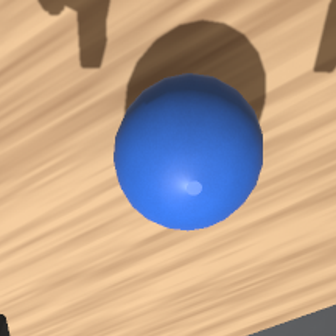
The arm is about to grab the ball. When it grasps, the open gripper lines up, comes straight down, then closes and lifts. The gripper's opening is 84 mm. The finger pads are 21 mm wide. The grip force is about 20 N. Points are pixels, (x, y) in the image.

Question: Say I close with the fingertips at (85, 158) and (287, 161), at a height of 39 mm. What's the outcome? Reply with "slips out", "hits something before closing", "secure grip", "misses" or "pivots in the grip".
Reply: secure grip
